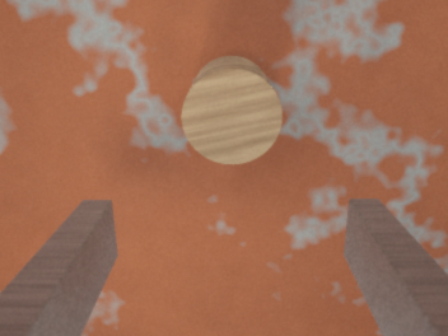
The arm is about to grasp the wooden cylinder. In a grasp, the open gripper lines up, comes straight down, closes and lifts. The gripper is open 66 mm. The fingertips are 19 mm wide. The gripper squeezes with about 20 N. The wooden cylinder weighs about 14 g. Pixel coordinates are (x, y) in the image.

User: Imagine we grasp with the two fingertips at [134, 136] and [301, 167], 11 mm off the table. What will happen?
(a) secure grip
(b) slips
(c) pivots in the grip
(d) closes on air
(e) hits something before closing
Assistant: b
